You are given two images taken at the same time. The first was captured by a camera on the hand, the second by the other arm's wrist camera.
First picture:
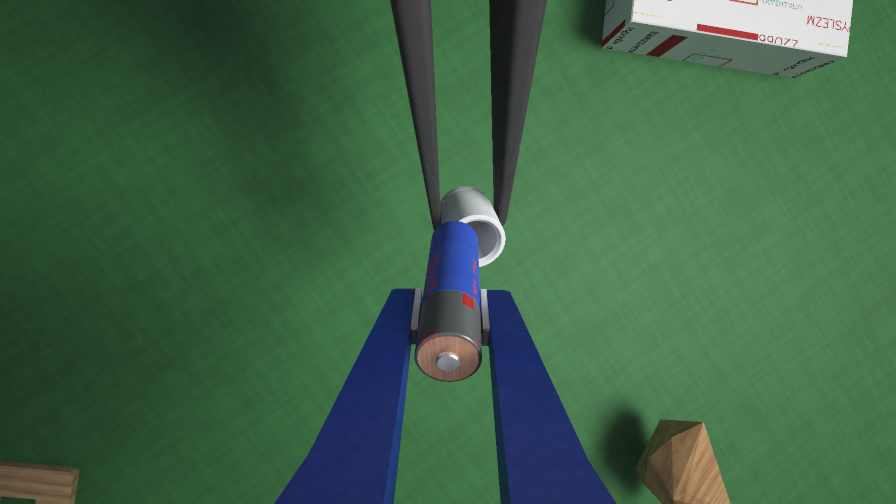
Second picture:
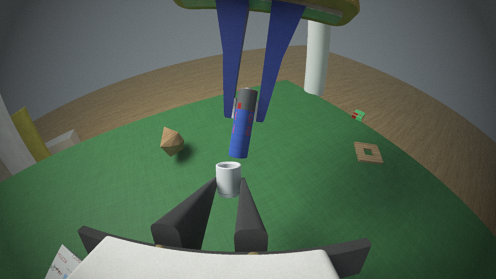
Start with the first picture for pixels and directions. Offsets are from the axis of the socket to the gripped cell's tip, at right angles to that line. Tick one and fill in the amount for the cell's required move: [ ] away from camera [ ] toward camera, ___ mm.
Away from camera, 8.3 mm

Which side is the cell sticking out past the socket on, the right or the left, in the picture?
left

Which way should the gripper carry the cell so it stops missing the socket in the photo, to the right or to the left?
It should carry it to the right.

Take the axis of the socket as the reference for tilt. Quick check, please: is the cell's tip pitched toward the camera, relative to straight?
No

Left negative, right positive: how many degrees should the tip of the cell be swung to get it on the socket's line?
-9°

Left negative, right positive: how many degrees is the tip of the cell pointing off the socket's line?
9°

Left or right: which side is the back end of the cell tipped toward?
Left
